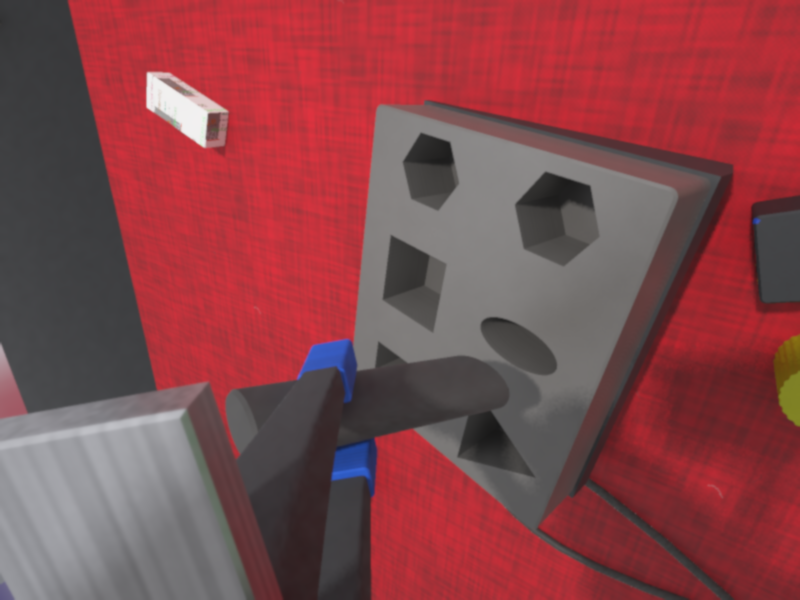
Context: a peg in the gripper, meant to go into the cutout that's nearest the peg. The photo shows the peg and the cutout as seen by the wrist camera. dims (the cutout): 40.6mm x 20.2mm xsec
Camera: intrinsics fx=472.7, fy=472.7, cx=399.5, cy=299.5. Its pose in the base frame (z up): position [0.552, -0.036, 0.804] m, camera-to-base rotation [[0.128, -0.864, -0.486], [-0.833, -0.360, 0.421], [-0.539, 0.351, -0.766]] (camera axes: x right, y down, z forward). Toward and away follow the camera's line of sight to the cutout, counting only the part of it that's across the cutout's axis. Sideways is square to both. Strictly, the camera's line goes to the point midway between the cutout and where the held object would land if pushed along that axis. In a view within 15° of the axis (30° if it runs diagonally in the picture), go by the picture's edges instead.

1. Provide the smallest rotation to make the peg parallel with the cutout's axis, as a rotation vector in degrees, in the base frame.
[15, -5, 1]
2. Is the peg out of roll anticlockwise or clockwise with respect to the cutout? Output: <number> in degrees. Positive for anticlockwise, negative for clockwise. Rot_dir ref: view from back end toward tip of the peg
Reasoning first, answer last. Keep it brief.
Across its tip, its midline runs from (475, 401) to (476, 360)
Matched to the cutout, that would run from (470, 397) to (481, 363)
So it's rolled about 22° anticlockwise
=> 22
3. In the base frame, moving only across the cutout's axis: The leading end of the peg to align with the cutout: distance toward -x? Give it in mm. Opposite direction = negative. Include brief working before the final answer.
Move toward the bottom of the picture ≈ -4.3 mm, along [-0.56, -0.80, 0.19]
Move away from the viewer ≈ -0.4 mm, along [-0.83, 0.55, -0.13]
x: -4.3 × -0.56 + -0.4 × -0.83 = 2.7 mm
=> -2.7
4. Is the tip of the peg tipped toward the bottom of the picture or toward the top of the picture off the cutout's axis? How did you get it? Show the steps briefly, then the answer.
Tip at (475, 381)
50 mm back along its center line: (363, 402)
If it were straight, that would be at (382, 436)
The difference has a component of 39.8 px toward the top of the picture
At about 3.03 px/mm, that's 39.8 / 3.03 = 13.1 mm
Its back end leans asin(13.1 / 50) = 15° that way, so its tip points toward the bottom of the picture
=> down
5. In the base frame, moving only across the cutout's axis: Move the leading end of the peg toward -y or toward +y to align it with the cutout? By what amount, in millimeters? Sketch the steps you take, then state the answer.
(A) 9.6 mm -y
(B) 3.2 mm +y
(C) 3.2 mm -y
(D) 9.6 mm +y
Move toward the bottom of the picture ≈ -4.3 mm, along [-0.56, -0.80, 0.19]
Move away from the viewer ≈ -0.4 mm, along [-0.83, 0.55, -0.13]
y: -4.3 × -0.8 + -0.4 × 0.55 = 3.2 mm
=> B
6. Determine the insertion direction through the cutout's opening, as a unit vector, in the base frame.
[0.00, -0.23, -0.97]
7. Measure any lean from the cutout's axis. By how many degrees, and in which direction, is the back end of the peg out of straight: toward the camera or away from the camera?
4°, away from the camera
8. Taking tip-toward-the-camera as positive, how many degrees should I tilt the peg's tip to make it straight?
-4 degrees
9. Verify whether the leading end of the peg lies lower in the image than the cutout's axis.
yes
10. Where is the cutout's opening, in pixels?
(516, 345)
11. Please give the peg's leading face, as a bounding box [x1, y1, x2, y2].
[447, 357, 508, 405]
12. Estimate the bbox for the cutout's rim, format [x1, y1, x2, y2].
[480, 317, 557, 375]
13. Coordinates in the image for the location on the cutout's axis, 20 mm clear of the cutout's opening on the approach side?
(489, 360)
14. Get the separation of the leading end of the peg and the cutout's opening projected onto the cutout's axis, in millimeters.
32.5 mm
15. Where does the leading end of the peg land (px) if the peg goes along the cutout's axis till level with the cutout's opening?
(521, 354)
